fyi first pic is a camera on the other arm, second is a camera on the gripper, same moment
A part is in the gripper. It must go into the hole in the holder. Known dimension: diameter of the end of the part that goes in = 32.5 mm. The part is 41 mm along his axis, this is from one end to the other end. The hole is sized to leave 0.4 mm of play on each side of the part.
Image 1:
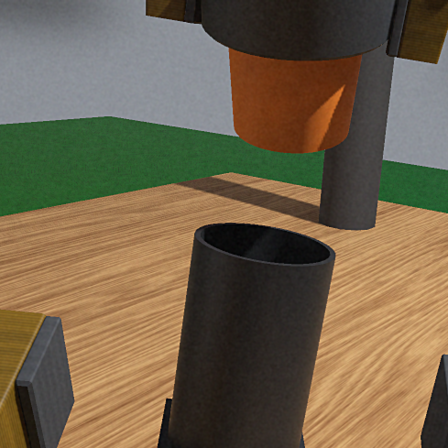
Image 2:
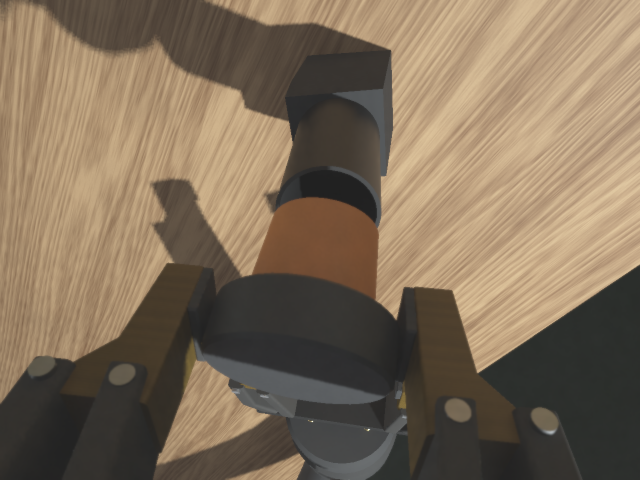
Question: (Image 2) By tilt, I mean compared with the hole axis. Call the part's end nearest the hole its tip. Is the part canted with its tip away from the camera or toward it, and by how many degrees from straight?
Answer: Tip toward the camera, 20°
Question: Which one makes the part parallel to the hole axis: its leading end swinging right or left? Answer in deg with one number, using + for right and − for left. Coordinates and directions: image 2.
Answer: -3
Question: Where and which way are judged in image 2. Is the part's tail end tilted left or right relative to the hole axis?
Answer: Left
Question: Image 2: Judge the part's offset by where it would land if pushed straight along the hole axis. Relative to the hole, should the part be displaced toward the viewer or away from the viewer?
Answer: Away from the viewer
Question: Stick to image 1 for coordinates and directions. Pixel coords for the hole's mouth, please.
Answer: (265, 242)
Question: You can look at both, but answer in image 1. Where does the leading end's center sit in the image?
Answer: (291, 126)
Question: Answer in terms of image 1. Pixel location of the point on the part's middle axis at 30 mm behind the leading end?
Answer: (297, 10)
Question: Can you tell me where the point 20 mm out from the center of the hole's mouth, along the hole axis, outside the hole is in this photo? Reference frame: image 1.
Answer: (278, 165)
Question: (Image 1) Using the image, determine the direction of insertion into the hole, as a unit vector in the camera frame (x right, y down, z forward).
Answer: [-0.16, 0.94, 0.30]
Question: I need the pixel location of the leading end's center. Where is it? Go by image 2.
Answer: (325, 231)
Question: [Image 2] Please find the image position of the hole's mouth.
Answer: (328, 212)
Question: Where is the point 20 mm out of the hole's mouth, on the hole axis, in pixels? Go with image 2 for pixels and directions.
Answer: (323, 249)
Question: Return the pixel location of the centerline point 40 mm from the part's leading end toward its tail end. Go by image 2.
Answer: (296, 372)
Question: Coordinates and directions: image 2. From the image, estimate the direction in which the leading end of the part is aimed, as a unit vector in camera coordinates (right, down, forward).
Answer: [0.17, -0.83, 0.53]
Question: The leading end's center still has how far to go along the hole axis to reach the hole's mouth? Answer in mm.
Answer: 28.4 mm
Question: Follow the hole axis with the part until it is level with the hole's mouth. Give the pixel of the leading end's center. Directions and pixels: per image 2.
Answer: (332, 179)
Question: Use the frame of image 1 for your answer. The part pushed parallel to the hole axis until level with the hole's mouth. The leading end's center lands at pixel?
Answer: (273, 231)
